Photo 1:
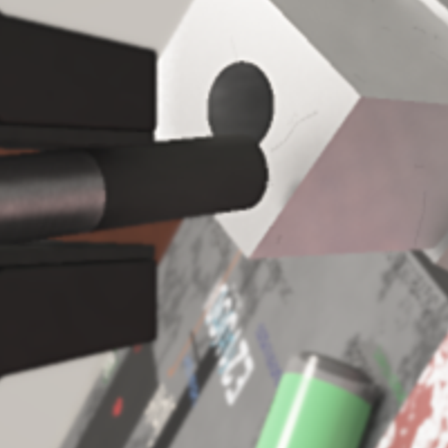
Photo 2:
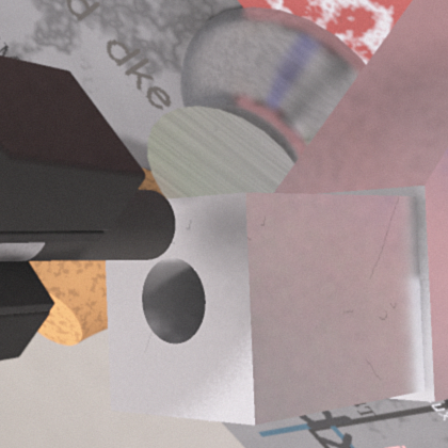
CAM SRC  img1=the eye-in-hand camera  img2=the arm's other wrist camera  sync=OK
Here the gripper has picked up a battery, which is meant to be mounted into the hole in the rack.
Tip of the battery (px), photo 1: [243, 171]
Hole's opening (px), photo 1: [239, 107]
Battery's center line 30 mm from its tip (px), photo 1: [63, 192]
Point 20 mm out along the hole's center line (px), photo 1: [137, 99]
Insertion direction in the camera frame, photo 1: [0.72, 0.00, 0.69]
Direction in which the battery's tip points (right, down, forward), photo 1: [0.76, -0.10, 0.64]
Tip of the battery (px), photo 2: [148, 224]
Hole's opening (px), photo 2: [172, 300]
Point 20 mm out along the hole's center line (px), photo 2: [78, 307]
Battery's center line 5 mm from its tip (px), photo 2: [128, 224]
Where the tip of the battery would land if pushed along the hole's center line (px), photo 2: [180, 224]
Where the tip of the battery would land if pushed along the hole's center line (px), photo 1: [277, 172]

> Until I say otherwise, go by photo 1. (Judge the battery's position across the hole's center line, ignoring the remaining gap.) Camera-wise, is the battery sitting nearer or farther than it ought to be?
nearer

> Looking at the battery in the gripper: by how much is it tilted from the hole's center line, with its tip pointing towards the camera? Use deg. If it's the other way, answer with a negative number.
3

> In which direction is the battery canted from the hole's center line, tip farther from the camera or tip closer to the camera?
Closer

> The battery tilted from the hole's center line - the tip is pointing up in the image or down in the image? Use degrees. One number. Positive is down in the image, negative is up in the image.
-6

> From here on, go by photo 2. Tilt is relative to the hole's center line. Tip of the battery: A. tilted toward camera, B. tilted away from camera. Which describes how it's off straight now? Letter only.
B

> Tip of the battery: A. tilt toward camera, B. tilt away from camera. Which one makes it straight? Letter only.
A

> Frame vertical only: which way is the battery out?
Toward the top

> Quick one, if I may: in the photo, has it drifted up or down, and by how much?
Up, 11.7 mm
